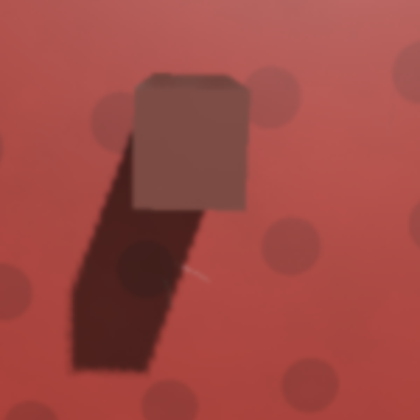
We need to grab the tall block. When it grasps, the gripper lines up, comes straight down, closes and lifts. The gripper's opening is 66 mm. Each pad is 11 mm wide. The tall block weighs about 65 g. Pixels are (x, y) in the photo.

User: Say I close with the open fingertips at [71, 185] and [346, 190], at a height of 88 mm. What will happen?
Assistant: It's held firmly, and lifts cleanly.
